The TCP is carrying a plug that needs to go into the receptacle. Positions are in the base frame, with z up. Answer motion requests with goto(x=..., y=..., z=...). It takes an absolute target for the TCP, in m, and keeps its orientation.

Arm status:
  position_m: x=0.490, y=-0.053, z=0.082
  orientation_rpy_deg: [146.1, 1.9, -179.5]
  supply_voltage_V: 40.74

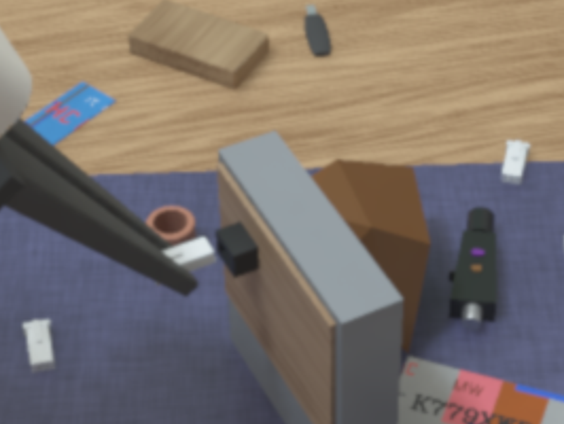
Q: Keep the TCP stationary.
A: goto(x=0.490, y=-0.053, z=0.082)
